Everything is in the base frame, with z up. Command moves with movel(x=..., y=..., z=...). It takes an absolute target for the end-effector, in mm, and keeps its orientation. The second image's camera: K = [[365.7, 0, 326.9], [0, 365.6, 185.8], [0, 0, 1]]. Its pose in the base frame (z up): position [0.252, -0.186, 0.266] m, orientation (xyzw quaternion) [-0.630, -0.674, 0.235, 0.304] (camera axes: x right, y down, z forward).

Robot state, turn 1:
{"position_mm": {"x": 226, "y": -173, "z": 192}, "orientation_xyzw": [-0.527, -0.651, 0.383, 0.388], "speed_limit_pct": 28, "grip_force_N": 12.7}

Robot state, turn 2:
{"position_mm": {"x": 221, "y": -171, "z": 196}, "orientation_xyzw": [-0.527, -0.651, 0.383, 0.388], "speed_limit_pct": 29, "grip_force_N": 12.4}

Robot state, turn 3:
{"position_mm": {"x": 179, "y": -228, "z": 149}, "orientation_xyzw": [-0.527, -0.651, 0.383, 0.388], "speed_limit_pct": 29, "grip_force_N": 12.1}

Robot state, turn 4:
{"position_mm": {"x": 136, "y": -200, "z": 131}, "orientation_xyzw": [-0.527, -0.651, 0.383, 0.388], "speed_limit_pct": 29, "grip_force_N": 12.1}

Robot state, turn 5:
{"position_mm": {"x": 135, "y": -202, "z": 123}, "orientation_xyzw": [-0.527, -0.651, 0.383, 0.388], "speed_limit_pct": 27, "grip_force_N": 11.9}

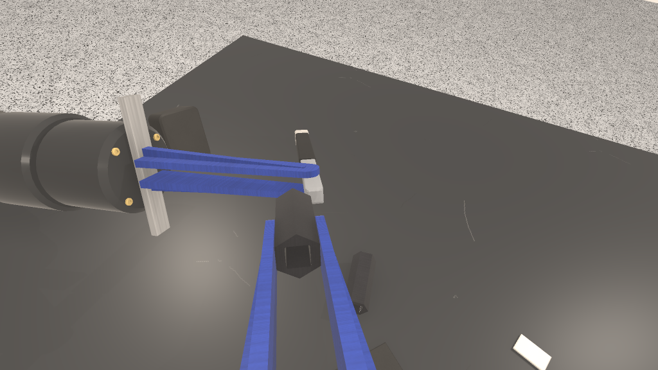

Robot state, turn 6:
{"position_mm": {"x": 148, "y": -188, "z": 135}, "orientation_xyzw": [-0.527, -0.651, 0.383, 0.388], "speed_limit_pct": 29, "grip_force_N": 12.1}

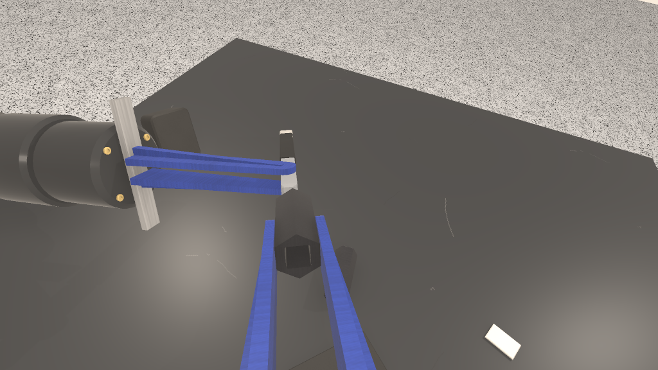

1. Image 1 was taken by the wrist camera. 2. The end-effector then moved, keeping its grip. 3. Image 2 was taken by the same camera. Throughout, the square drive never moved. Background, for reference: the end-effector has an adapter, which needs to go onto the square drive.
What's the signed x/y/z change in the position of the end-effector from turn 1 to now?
{"x": -78, "y": -15, "z": -57}
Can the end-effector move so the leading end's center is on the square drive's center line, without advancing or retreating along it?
movel(x=149, y=-190, z=133)
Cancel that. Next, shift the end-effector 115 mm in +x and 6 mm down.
movel(x=263, y=-188, z=129)
